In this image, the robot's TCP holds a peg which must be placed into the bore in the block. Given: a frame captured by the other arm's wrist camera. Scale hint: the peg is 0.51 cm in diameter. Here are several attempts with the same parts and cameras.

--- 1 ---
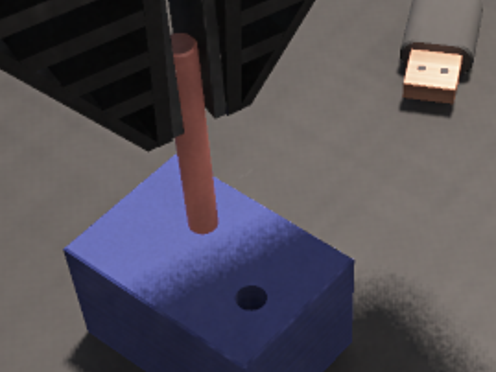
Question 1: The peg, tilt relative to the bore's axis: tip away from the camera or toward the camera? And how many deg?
0°
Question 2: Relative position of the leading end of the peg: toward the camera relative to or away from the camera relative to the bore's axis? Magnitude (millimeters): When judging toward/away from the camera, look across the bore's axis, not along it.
3.7 mm away
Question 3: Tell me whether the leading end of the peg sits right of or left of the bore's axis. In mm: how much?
6.7 mm left
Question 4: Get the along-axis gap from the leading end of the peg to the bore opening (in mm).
16.2

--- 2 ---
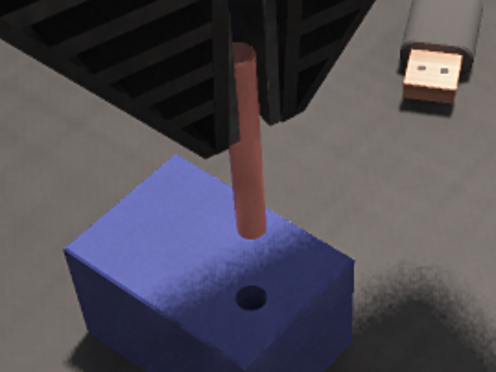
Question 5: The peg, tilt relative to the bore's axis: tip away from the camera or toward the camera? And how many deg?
0°
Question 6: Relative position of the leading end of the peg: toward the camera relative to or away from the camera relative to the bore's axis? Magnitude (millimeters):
3.7 mm away
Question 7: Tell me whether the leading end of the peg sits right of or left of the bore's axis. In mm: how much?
1.1 mm right
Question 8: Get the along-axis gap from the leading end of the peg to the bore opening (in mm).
13.7

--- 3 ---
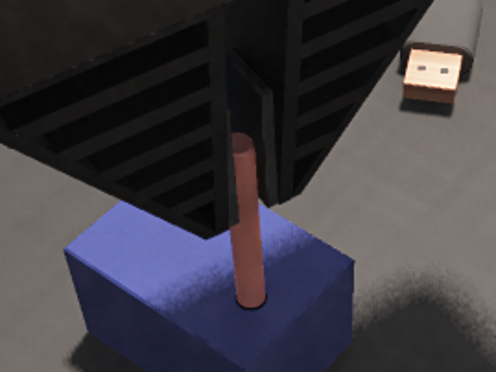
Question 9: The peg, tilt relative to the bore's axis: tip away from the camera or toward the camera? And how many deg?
0°
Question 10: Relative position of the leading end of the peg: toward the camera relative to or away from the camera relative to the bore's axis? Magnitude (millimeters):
0.0 mm
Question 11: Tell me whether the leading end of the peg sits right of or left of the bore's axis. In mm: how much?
0.0 mm
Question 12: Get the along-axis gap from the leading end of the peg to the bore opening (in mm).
0.2

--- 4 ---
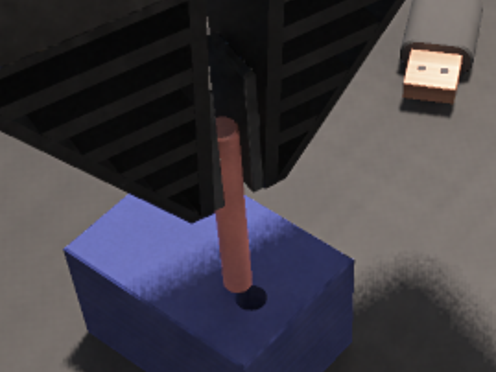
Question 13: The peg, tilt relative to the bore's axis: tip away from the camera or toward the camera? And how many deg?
0°
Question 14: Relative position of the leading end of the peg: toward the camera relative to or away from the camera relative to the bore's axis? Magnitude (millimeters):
3.4 mm away
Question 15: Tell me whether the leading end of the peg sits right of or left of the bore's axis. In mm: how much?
2.1 mm left
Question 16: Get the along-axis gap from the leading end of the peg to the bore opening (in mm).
0.4

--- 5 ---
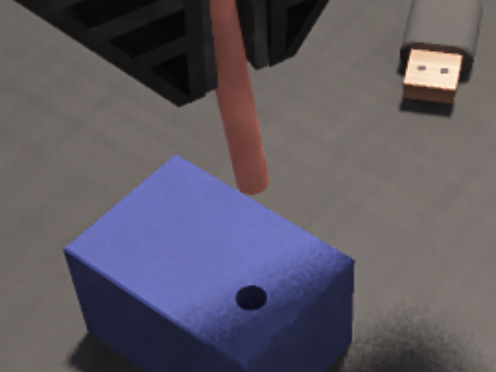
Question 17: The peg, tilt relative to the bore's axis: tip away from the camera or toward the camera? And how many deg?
2° away
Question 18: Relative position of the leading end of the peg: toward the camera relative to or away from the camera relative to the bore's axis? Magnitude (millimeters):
1.2 mm toward
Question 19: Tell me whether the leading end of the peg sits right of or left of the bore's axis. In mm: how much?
1.9 mm right
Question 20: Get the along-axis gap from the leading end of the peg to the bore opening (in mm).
29.6

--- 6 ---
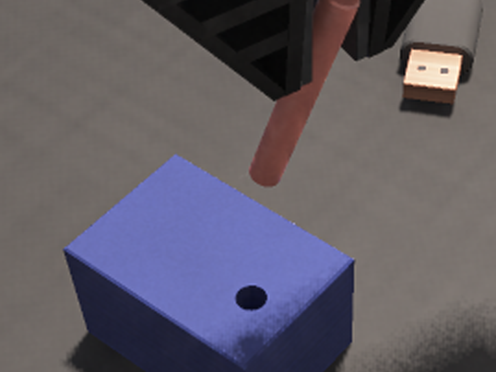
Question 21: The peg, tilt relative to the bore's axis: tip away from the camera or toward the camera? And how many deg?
6° away
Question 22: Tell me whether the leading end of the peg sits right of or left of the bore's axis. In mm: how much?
3.7 mm right
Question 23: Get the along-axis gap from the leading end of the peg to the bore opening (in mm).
30.3

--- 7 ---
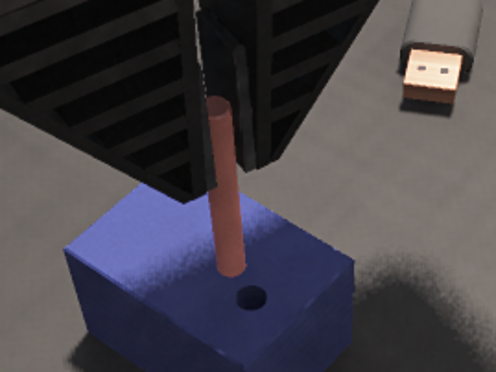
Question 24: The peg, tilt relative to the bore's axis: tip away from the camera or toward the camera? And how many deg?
0°
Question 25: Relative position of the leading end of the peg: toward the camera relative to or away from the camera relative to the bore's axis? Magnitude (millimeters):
4.4 mm away
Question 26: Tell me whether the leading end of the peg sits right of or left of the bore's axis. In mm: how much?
2.9 mm left
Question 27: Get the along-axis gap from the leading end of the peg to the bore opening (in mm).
3.7
